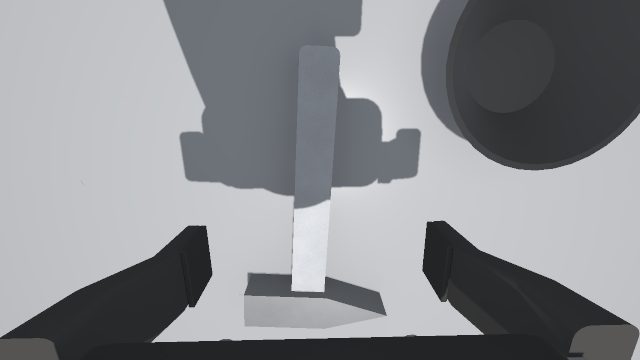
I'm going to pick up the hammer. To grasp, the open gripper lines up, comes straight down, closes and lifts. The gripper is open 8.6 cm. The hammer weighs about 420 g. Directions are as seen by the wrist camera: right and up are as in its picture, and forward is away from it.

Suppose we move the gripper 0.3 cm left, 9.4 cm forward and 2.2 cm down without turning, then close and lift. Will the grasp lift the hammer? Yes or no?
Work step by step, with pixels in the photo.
Open fingertips: [253, 250] and [374, 248]
Their height above the table: 0.5 cm
Way in: clear.
The fingers overlap it by 1.4 cm from their tips.
Width at the pads: 2.4 cm
Once gripped, the pads press on it head-on.
Weight: about 420 g
Center of mass: [303, 290], 2.9 cm horizontally from the middle of where it's gripped
The pads can hold that.
Answer: Yes
